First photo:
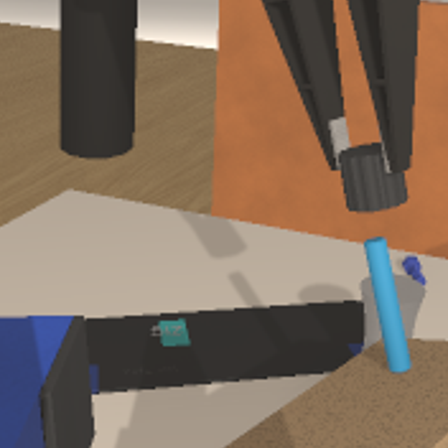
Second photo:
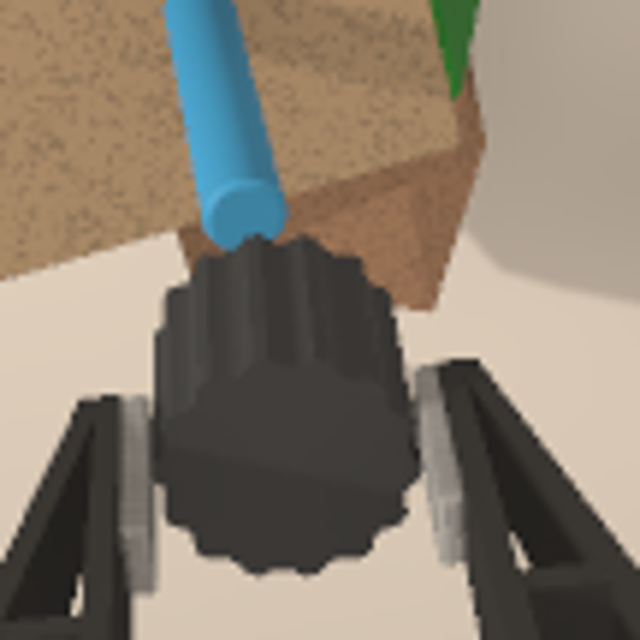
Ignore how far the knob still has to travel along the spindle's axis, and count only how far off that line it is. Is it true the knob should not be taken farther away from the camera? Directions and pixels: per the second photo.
Yes
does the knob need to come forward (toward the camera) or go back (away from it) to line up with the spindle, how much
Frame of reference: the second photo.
forward, 5 mm
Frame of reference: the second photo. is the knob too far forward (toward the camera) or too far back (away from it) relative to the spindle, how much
too far back, 5 mm
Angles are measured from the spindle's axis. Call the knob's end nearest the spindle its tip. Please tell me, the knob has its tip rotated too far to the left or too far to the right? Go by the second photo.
Too far to the right.
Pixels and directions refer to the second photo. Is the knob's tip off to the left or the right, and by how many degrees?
The right, 4°
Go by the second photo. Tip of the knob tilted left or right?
Right
